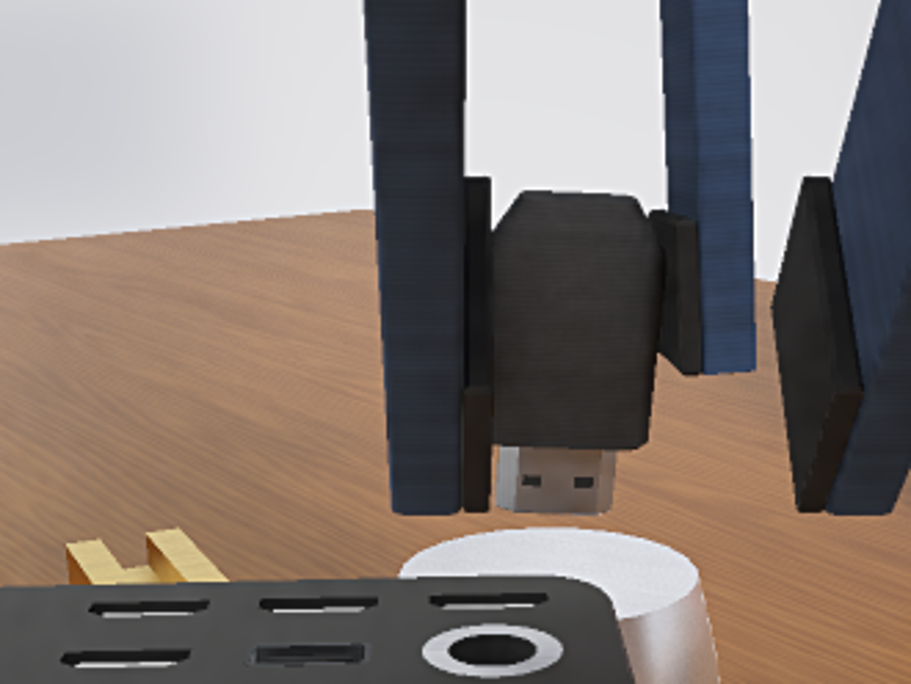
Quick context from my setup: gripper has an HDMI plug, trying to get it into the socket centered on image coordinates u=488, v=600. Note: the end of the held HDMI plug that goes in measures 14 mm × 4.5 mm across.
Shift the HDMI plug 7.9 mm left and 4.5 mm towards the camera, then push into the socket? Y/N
No. Swing the HDMI plug's back end 4° left and 5° away from the camera, pivoting on its bottom. Then make that move, and push it straight in.
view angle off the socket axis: 70°
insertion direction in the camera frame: [0.02, 0.93, 0.37]
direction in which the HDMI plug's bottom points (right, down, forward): [-0.05, 0.89, 0.45]
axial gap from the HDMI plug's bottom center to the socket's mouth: 10.2 mm
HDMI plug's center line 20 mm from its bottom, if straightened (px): [553, 343]
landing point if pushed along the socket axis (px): [553, 587]
